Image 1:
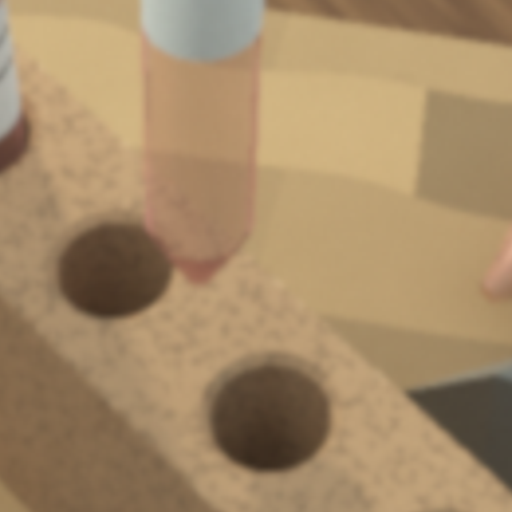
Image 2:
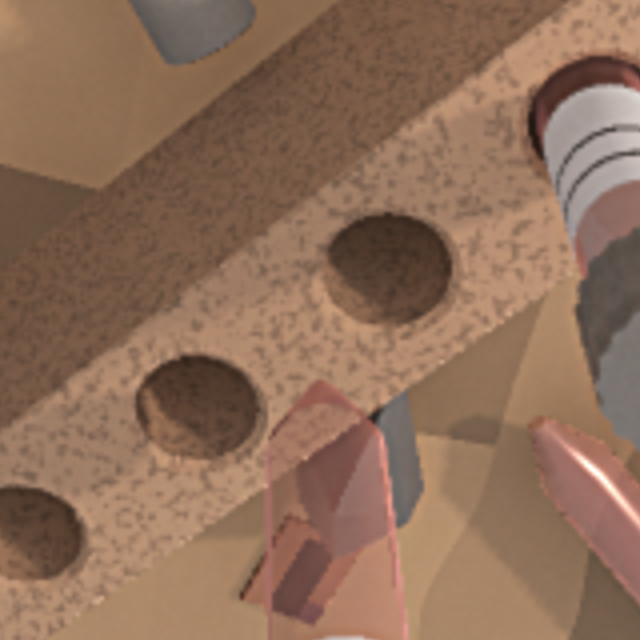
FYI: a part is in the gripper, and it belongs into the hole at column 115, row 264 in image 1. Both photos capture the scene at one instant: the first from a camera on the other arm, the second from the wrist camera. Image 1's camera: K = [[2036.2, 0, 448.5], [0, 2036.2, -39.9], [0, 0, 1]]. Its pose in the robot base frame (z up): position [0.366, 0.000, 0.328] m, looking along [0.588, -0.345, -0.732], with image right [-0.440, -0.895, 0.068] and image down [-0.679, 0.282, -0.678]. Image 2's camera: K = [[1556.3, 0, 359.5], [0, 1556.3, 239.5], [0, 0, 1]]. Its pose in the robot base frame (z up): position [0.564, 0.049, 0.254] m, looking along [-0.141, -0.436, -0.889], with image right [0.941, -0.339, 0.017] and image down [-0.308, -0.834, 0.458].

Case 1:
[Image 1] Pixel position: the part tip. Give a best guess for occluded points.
(199, 275)

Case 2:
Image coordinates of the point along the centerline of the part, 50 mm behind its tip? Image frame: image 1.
(201, 39)

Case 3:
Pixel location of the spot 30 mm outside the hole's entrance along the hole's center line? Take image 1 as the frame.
(103, 141)

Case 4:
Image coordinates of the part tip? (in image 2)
(321, 391)

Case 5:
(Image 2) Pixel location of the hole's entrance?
(387, 275)

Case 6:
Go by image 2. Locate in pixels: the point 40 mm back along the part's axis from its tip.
(335, 598)

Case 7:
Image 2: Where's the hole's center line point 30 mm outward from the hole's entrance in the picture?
(396, 398)

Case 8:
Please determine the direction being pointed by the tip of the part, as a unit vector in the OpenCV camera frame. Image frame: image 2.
[-0.06, -0.48, 0.87]

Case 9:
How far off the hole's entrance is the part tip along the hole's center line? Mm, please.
9.2 mm

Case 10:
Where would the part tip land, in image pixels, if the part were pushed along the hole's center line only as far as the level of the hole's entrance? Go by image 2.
(321, 355)

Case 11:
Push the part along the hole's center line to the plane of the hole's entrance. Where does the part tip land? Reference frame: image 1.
(200, 310)

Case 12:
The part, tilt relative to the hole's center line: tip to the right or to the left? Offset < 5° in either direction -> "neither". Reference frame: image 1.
neither

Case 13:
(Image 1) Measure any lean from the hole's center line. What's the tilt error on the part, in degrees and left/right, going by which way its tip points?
2° left

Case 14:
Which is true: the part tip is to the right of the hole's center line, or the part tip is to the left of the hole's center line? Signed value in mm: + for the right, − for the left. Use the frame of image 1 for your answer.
12.1

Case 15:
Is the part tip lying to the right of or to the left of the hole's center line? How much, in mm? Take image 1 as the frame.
Right, 12.1 mm

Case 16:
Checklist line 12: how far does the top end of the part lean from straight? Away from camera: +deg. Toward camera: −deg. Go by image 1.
2°

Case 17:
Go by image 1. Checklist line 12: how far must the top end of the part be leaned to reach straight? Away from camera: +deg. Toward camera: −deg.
-2°

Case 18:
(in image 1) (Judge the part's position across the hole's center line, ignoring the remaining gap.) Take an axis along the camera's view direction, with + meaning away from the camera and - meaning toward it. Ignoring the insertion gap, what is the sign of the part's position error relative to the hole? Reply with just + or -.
-

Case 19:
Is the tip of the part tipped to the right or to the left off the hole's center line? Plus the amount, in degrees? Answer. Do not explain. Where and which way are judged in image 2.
Left, 2°
